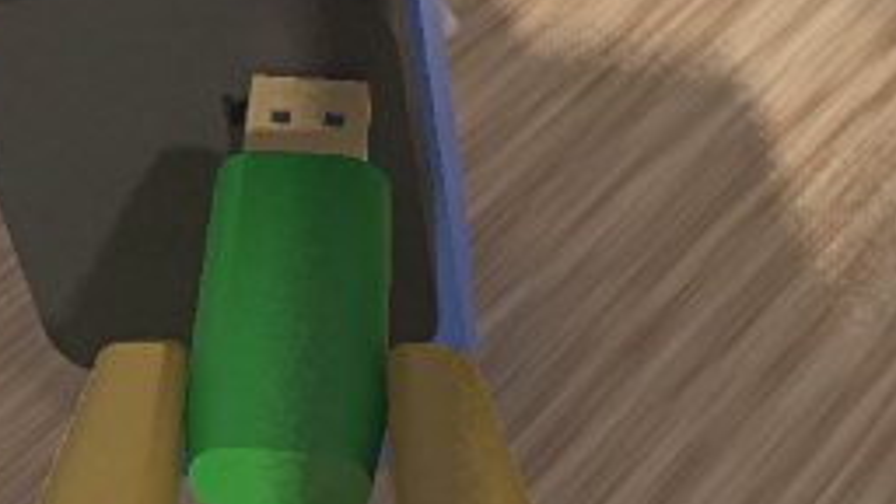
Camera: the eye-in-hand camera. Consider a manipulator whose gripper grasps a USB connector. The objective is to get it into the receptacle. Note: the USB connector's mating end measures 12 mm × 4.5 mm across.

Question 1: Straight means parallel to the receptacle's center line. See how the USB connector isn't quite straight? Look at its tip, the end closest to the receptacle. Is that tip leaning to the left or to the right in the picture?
Right
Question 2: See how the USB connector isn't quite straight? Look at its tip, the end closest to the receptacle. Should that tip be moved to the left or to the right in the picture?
Left
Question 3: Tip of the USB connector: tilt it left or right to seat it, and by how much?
Left by 2.0°
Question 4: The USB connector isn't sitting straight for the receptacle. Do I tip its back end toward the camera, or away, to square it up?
Away
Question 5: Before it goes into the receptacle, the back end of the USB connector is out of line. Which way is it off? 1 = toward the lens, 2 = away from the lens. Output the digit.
1
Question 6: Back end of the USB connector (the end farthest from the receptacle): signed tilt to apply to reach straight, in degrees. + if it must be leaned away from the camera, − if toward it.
7.1°
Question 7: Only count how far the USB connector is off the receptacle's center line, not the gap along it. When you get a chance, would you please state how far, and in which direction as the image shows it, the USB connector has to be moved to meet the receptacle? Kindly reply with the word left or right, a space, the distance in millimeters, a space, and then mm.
left 2.8 mm
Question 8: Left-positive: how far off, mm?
-2.8 mm
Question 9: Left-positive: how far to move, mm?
2.8 mm
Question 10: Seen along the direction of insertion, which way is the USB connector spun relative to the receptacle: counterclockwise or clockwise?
It's spun clockwise.
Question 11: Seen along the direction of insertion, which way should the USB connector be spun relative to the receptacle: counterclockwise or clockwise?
It should be spun counterclockwise.
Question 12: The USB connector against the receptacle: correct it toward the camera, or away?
away
